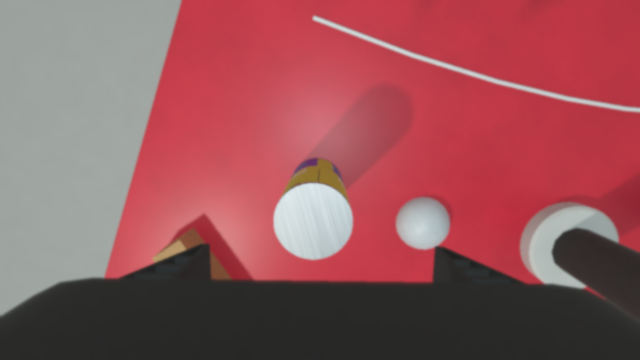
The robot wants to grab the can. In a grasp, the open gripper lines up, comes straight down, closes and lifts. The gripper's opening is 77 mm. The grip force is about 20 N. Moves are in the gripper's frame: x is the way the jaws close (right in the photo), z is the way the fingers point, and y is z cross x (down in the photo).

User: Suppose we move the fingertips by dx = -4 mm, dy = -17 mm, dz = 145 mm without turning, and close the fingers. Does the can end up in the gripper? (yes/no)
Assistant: no

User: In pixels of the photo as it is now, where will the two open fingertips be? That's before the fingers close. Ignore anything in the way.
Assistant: [264, 159] and [369, 160]

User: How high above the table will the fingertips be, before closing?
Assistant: 104 mm
